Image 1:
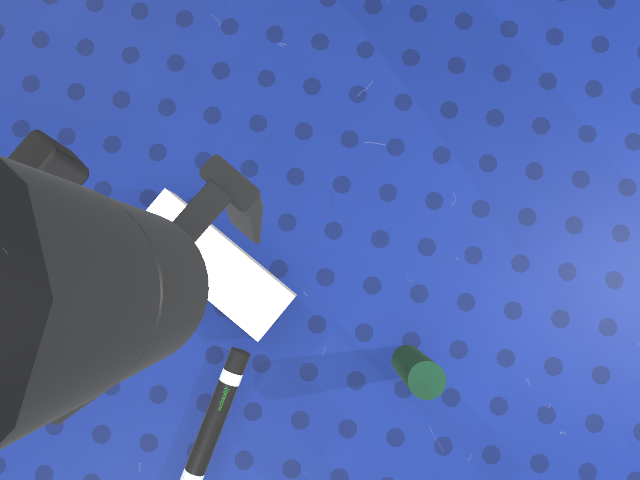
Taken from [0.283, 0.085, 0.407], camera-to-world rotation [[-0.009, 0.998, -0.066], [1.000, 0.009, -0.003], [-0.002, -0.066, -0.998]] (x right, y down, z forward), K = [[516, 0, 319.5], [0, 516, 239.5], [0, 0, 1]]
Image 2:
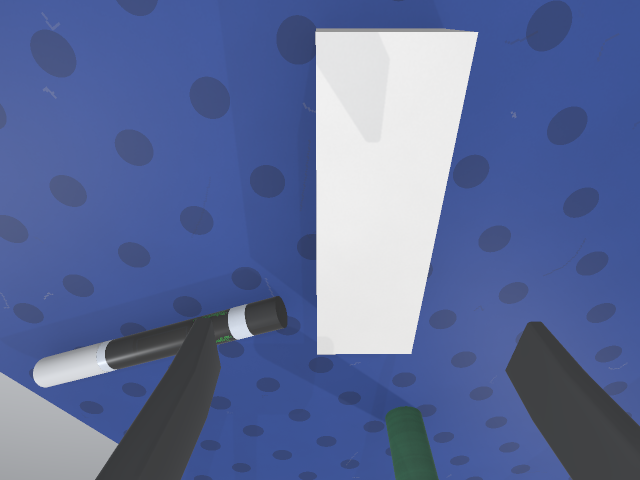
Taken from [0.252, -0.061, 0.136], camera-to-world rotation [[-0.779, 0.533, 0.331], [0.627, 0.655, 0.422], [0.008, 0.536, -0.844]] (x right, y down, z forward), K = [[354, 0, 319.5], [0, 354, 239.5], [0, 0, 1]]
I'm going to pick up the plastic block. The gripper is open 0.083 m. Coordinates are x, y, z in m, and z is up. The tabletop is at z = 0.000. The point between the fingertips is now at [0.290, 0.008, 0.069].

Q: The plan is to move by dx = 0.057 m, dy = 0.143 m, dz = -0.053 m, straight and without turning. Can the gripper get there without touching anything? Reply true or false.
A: true

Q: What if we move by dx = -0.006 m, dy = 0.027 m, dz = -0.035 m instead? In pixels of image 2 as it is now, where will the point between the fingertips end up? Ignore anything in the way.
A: [409, 305]

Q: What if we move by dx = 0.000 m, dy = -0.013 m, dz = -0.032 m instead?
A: [333, 250]

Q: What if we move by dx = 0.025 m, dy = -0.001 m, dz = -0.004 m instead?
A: [297, 368]

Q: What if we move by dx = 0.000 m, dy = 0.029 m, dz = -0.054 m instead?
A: [390, 284]

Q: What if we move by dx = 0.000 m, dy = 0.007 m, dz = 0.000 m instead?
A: [381, 360]

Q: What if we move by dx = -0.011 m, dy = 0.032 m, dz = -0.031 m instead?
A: [429, 313]
